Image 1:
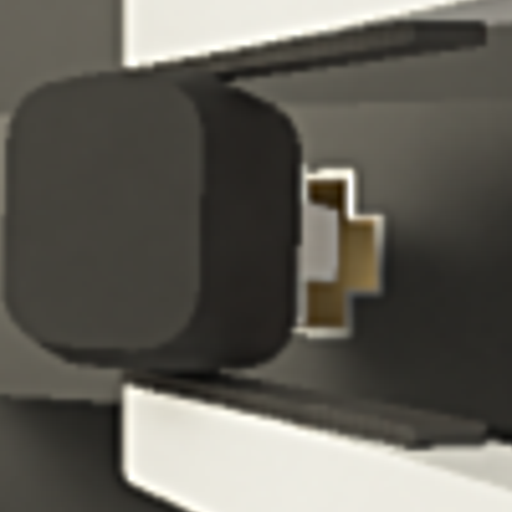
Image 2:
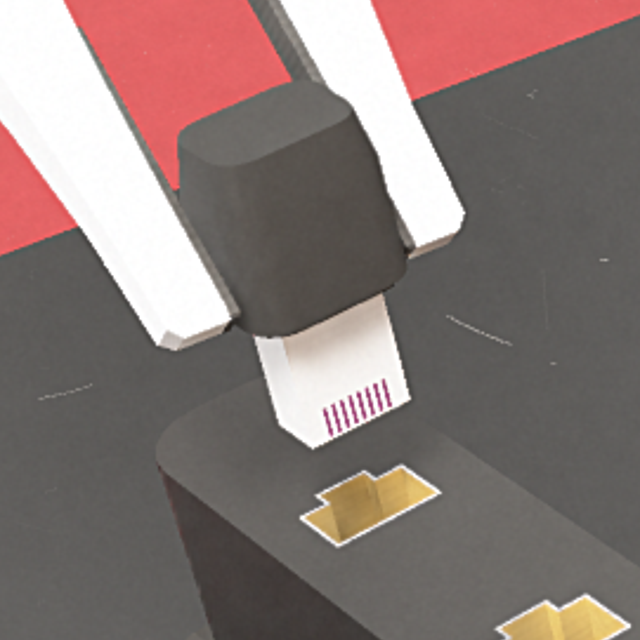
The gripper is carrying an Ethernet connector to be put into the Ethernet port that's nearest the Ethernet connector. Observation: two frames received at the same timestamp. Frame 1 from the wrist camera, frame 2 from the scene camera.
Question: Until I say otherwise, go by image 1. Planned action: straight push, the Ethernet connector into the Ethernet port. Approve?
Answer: Yes. It's lined up and straight, so slide it straight in.
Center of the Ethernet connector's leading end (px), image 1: (260, 245)
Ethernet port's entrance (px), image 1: (300, 253)
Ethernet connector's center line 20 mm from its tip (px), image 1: (174, 227)
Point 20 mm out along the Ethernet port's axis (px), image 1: (226, 238)
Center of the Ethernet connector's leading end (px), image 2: (345, 413)
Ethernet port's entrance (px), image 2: (370, 505)
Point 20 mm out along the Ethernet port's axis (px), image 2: (326, 345)
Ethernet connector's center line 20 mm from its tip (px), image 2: (299, 246)
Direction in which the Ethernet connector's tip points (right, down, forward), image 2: [0.09, 0.79, 0.61]
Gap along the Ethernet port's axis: 11.6 mm
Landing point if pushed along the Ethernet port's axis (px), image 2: (370, 505)
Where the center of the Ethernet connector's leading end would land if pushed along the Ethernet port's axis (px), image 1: (301, 253)
